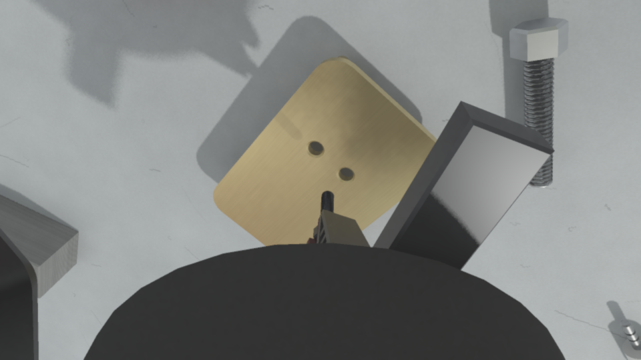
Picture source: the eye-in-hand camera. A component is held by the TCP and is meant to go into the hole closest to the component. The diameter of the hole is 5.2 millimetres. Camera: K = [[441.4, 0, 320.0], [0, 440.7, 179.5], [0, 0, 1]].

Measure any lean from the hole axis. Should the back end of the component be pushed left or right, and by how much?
Left, 12°
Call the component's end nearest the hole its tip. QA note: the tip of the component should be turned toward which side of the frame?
Right
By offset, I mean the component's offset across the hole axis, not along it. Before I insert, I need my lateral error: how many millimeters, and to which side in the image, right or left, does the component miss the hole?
3.0 mm, left
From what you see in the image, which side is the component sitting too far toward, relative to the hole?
The left
